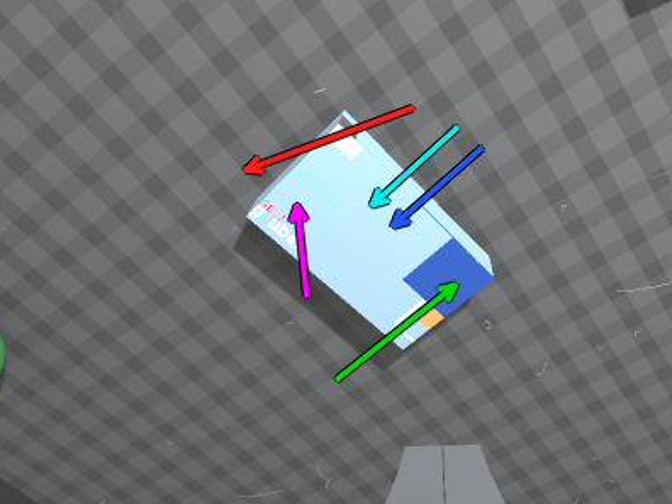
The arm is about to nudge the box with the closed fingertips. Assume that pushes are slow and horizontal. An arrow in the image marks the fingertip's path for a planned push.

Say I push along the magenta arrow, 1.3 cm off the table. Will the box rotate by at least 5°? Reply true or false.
true
